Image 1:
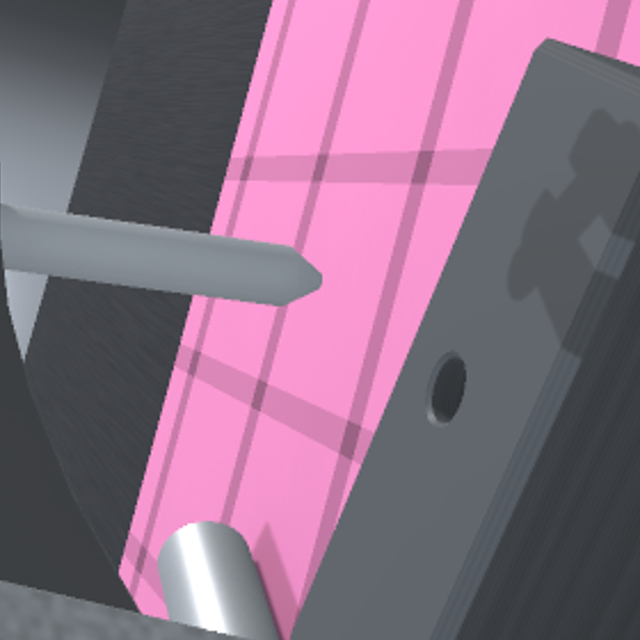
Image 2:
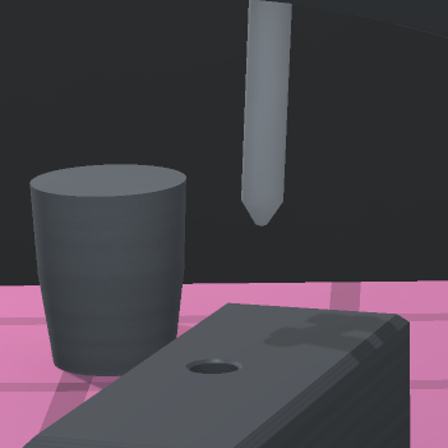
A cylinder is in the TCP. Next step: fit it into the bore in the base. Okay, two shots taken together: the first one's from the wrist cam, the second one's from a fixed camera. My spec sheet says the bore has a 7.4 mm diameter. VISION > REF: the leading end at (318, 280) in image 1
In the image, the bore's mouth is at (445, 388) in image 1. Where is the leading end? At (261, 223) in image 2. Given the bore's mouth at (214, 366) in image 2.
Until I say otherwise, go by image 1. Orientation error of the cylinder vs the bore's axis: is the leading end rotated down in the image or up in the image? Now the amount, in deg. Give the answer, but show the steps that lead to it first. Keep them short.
Leading end at (318, 280)
30 mm back along its center line: (34, 241)
If it were straight, that would be at (38, 202)
The difference has a component of 38.3 px down in the image
At about 10.21 px/mm, that's 38.3 / 10.21 = 3.8 mm
Its tail end leans asin(3.8 / 30) = 7° that way, so its leading end points up in the image
=> Up, 7°
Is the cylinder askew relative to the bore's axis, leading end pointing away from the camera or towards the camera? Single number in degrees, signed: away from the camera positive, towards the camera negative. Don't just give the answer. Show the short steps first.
If it were straight, the cylinder would be seen about 69° from end-on
It's seen about 65° from end-on
Its tail end leans 69 - 65 = 4° towards the camera, so its leading end points away from the camera
=> 4
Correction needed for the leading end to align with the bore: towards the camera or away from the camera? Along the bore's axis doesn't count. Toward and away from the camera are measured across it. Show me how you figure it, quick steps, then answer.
Image 1: leading end at (318, 280), bore at (445, 388)
Image 2: leading end at (261, 223), bore at (214, 366)
Let g be the gap along the axis, d the offset away from image 1's camera, and s the offset downward in image 1
s ≈ -7.4 mm
In image 1 it looks 14.4 mm out along the axis: 0.89 g + 0.45 d + 0.01 s = 14.4
In image 2 it looks 7.5 mm across the axis (right is positive): -1.0 d - 0.06 s = 7.5
Solving: g = 19.8 mm, d = -7.1 mm
=> Away
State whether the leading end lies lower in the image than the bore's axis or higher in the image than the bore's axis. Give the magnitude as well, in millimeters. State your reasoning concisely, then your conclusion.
Leading end at (318, 280), bore at (445, 388)
Gap along the axis ≈ 19.9 mm
Pushed straight in, it lands at (494, 329)
Its miss has a component of 69.9 px up in the image
Scale that way ≈ 9.4 px/mm
Offset = 69.9 / 9.4 = 7.4 mm
=> Higher, 7.4 mm
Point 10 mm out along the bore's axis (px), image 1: (361, 366)
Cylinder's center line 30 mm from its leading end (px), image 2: (269, 28)
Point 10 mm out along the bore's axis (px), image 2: (212, 300)
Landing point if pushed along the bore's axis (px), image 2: (263, 352)
